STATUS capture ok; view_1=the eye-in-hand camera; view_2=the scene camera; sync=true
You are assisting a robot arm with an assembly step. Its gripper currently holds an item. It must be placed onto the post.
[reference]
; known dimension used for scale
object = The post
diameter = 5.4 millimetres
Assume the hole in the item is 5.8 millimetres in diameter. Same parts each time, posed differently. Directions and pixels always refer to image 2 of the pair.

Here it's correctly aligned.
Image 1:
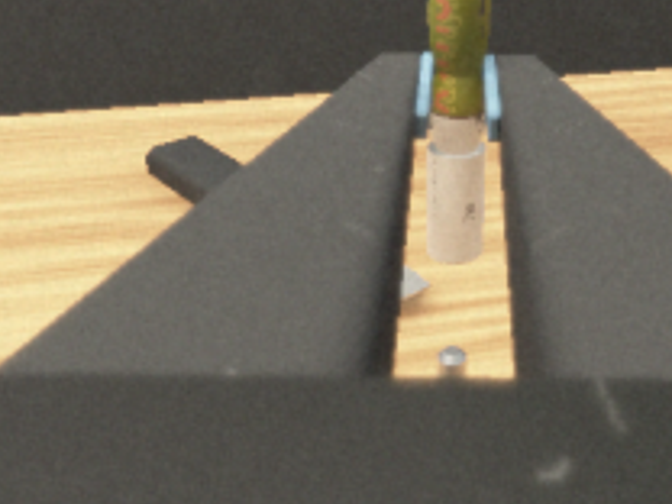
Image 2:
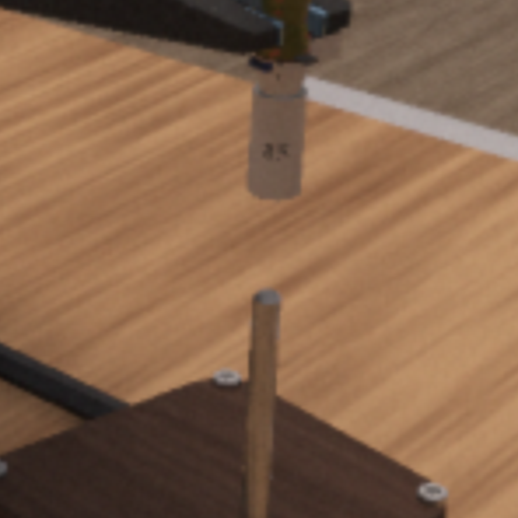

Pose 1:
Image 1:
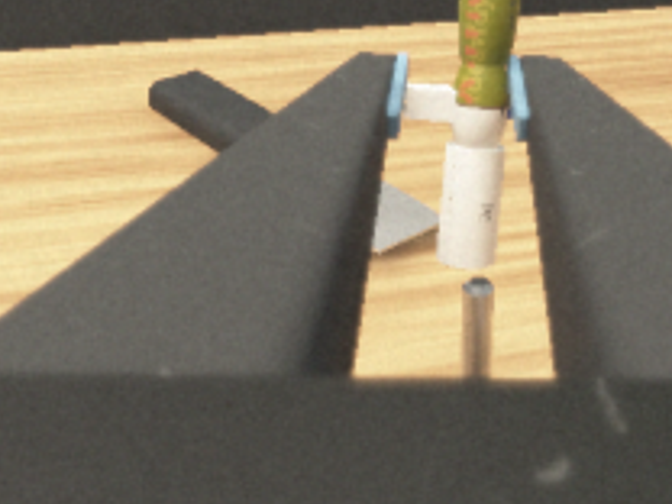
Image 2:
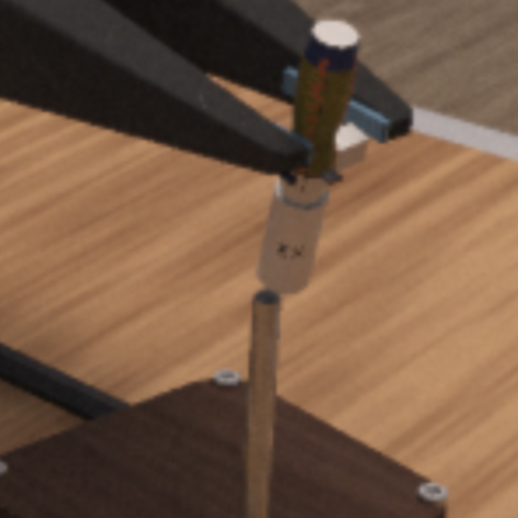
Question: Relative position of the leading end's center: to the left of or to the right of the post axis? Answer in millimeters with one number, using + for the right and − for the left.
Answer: 2.6
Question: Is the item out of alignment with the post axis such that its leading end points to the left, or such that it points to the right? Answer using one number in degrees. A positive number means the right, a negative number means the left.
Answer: -7
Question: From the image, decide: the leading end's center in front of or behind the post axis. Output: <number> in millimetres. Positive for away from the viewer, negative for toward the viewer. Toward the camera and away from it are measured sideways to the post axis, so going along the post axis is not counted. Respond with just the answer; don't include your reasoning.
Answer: 0.4
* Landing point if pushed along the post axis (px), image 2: [281, 291]
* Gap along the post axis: 2.8 mm

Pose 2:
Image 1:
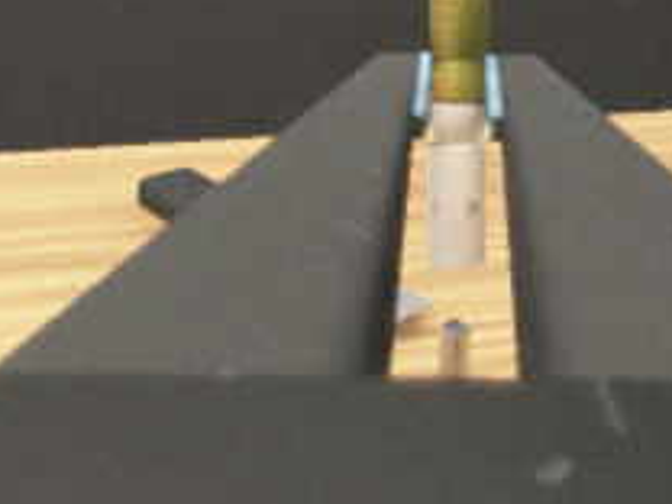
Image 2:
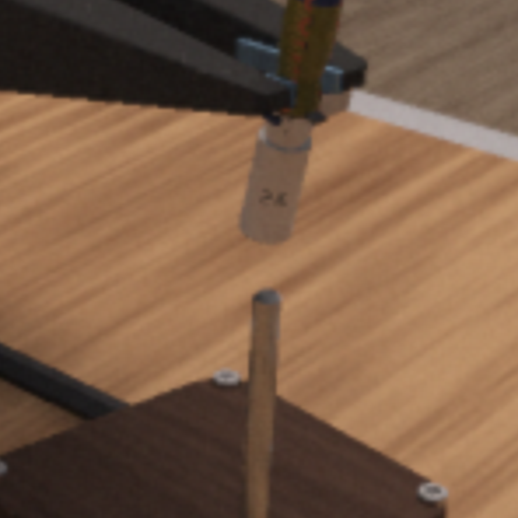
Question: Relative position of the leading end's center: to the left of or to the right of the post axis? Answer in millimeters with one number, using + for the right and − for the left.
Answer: -1.2
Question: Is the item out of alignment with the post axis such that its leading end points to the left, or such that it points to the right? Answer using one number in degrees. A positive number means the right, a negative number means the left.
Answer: -8
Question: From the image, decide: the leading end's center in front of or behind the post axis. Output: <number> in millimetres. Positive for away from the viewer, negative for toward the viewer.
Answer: 1.3
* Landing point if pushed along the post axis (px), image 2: [261, 288]
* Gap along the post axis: 11.7 mm

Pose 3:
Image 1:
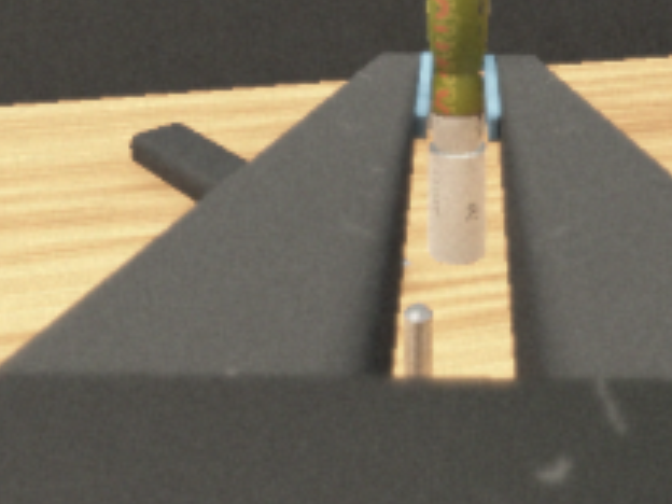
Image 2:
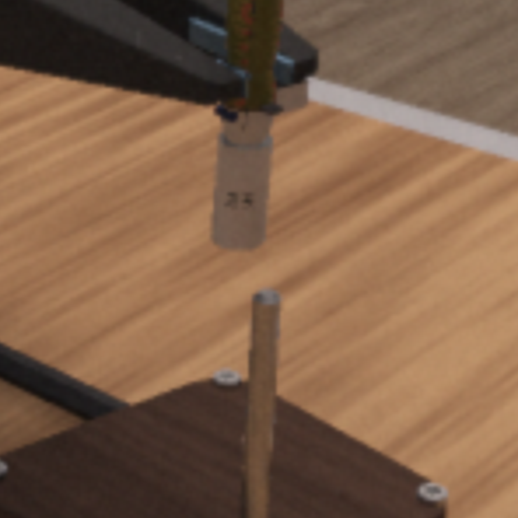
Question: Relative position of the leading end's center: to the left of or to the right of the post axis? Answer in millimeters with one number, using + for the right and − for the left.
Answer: -6.0
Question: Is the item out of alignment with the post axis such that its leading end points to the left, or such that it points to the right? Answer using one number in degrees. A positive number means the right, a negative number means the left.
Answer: -1
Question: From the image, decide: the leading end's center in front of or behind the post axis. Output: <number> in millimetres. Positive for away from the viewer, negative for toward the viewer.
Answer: -3.7
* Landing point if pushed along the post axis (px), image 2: [234, 299]
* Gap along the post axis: 11.7 mm

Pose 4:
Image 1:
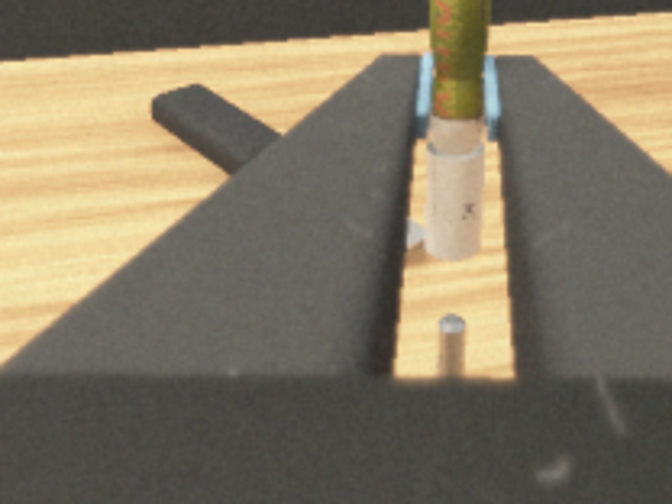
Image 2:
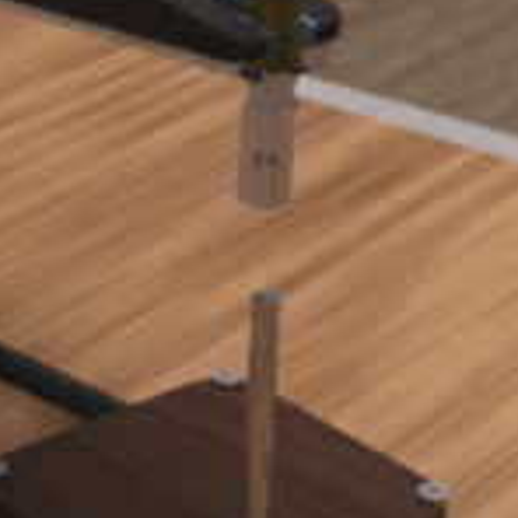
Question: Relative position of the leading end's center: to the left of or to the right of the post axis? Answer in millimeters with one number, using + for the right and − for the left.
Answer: -1.8
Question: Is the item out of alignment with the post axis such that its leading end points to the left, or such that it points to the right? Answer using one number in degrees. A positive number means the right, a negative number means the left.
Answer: 0
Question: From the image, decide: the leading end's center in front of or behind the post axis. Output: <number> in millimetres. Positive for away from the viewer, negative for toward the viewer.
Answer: 2.1
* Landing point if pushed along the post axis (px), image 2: [258, 286]
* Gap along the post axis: 17.3 mm

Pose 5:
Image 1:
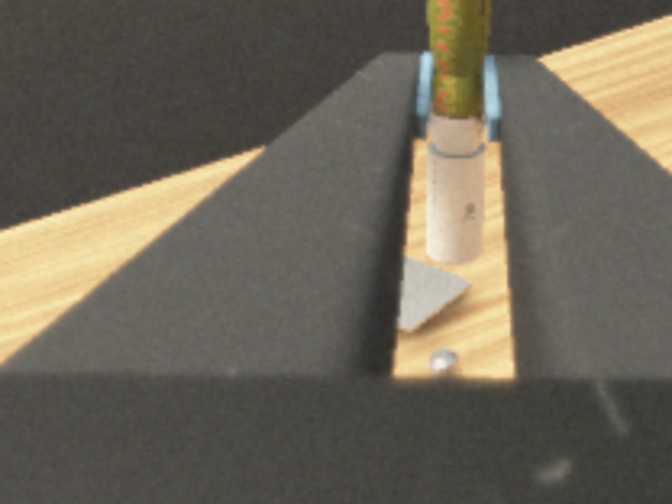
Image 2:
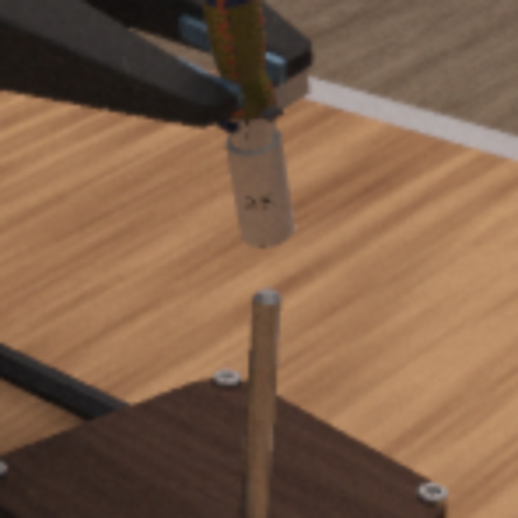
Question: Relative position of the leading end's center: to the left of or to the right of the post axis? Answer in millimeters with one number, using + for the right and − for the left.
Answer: -0.6
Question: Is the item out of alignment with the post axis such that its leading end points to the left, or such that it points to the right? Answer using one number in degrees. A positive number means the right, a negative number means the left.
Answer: 11
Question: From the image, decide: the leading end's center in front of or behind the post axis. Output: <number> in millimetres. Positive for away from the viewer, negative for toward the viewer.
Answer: -8.5
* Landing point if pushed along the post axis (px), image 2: [263, 312]
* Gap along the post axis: 15.5 mm
